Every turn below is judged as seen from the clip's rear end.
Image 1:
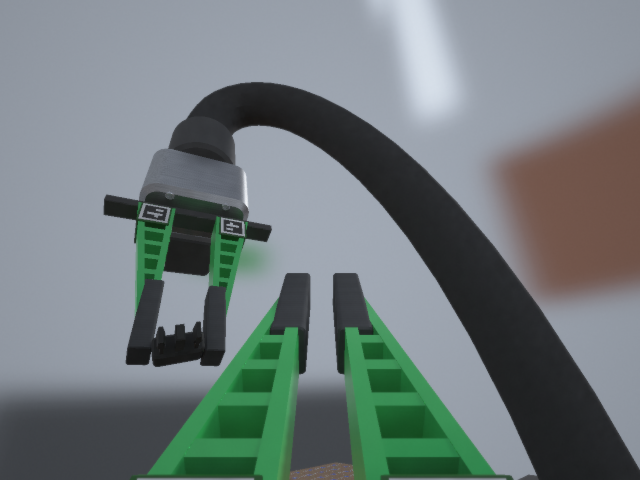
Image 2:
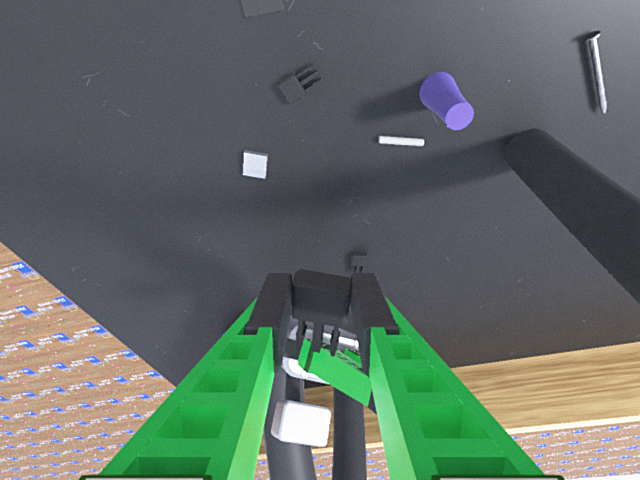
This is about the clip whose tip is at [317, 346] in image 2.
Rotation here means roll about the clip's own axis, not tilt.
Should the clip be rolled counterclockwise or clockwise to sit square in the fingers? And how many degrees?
Counterclockwise, 11 degrees
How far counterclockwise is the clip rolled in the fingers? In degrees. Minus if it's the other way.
-11
